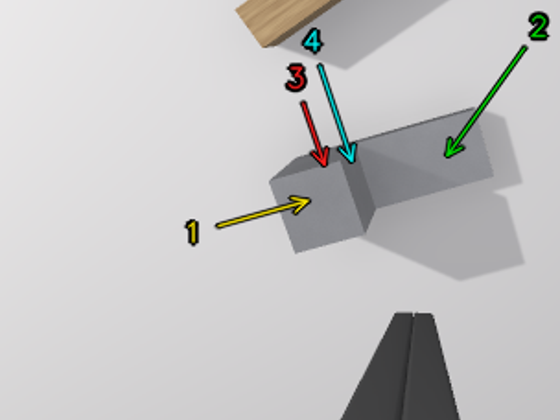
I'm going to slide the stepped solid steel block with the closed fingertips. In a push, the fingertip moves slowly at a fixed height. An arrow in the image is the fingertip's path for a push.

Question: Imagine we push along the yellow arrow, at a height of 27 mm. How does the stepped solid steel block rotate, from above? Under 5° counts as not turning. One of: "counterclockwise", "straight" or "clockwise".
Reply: straight
